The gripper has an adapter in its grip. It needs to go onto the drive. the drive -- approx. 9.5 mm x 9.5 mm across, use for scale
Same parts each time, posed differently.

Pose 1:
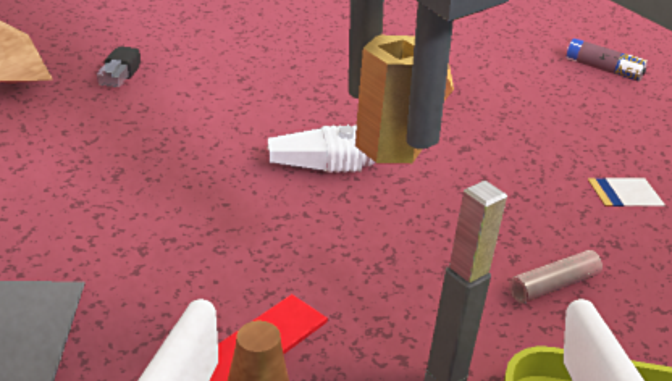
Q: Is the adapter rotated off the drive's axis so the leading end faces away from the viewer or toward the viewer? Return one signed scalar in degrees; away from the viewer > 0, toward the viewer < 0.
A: 0
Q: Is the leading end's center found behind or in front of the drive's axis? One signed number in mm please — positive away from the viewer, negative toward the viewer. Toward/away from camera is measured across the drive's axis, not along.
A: 8.2
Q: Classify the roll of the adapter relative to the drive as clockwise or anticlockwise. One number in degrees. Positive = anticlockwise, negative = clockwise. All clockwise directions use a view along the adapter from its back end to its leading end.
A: -2
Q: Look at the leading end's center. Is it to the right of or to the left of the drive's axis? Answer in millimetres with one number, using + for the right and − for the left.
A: -30.1
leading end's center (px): x=389, y=147
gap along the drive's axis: 4.3 mm

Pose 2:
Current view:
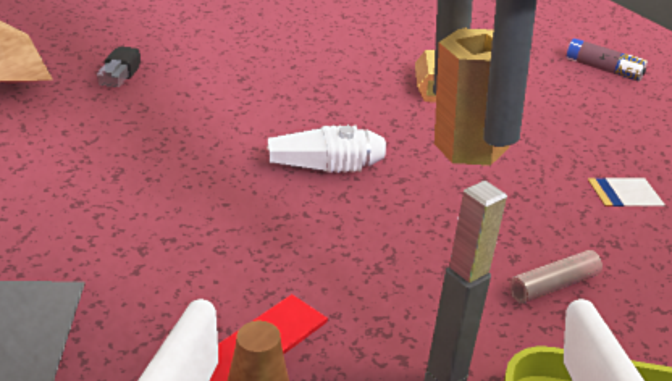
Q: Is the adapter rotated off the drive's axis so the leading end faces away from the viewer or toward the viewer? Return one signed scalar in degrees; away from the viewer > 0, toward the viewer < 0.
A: 2
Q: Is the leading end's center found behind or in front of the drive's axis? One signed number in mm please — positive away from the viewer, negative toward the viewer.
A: 1.1
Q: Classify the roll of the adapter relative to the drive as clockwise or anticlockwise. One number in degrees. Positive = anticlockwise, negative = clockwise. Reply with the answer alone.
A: -15
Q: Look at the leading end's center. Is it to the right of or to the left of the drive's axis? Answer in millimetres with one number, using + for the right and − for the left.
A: -6.6
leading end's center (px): x=471, y=147
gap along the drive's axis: 12.8 mm

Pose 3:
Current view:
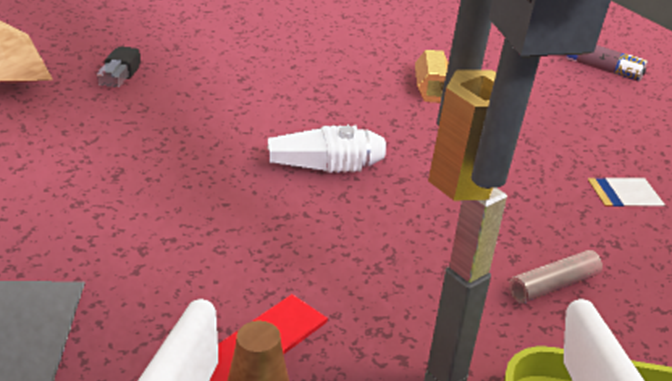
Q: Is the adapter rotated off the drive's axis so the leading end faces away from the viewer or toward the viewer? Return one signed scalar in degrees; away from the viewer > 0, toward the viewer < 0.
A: 3
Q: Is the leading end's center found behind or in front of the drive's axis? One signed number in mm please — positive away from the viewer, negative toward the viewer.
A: 1.5
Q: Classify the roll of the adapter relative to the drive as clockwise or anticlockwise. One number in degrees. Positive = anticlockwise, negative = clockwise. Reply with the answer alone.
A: 1
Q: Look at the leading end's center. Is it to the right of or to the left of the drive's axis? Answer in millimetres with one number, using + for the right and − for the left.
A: -7.2
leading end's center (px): x=462, y=181
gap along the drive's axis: 0.8 mm

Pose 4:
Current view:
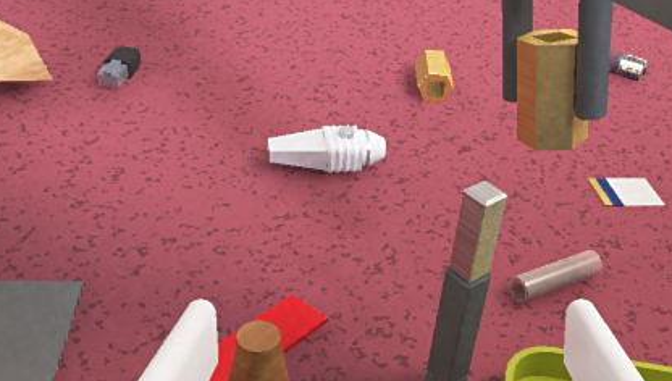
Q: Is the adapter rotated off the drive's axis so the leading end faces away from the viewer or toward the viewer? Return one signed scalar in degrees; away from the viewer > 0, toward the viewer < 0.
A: -8
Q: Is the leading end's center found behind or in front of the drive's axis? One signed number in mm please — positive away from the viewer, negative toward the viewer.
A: 23.3
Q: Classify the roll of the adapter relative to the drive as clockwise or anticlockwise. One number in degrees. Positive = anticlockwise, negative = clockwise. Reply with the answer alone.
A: -19
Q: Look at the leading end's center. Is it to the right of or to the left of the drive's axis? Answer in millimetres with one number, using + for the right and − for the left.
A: 15.5
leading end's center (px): x=551, y=139
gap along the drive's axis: 8.3 mm

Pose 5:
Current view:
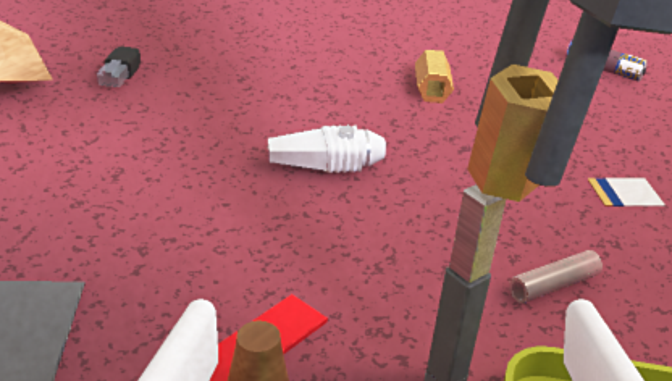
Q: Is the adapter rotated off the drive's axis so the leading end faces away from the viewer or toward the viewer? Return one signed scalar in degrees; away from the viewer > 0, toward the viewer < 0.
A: 7
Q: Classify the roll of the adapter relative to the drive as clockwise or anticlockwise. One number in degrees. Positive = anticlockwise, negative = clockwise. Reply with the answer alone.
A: -21
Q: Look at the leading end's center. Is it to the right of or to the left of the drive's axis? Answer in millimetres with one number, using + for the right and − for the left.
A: 4.0
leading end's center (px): x=503, y=177
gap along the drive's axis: 5.0 mm
